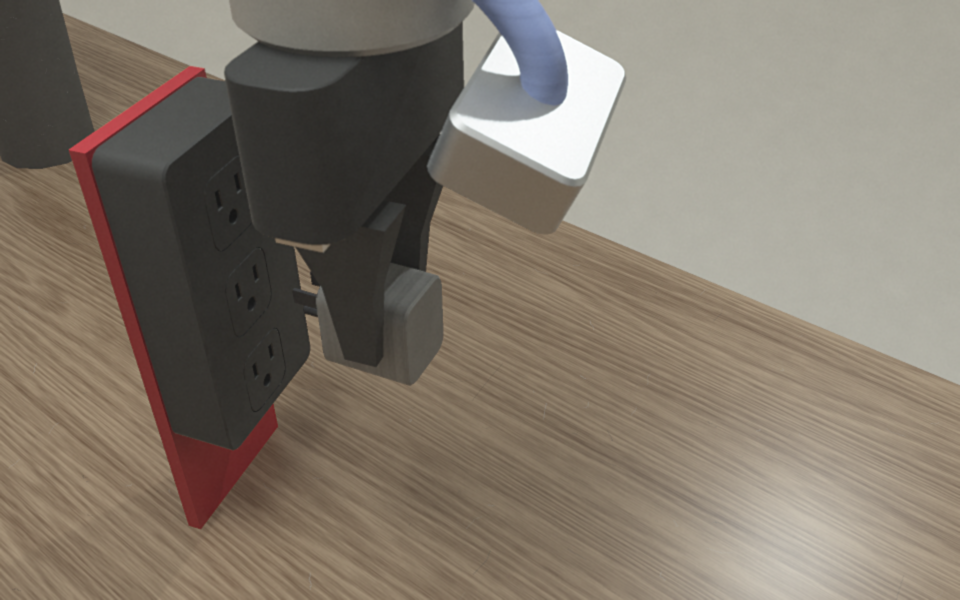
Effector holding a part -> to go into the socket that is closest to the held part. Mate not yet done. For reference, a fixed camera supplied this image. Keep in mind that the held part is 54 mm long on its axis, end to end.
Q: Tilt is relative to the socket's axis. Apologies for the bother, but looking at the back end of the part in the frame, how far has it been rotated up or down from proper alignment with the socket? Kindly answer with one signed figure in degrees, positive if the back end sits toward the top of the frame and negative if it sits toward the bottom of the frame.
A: -2°
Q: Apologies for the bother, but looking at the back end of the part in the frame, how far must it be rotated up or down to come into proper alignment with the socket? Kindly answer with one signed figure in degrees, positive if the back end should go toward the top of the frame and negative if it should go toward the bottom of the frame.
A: +2°
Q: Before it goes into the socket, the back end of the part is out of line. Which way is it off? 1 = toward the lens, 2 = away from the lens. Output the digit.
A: 1
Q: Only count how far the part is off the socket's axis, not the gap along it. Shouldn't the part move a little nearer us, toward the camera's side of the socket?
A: Yes
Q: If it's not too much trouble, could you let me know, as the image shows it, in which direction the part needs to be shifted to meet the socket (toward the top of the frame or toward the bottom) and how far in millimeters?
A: Toward the bottom of the frame, 3.5 mm
